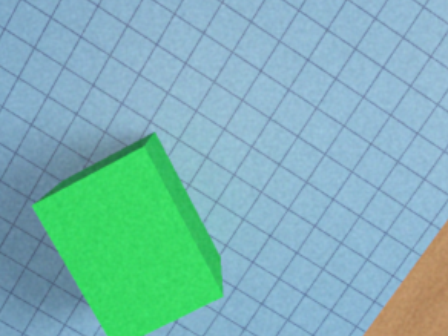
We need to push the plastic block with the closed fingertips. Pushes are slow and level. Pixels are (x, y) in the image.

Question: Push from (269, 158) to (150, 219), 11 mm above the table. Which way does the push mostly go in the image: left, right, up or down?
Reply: left

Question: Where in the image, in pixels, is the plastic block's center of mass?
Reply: (136, 233)

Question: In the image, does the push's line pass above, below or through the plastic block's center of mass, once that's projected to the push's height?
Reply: Through it

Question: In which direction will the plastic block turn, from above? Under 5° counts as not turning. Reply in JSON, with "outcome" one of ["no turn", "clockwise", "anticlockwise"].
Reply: {"outcome": "no turn"}
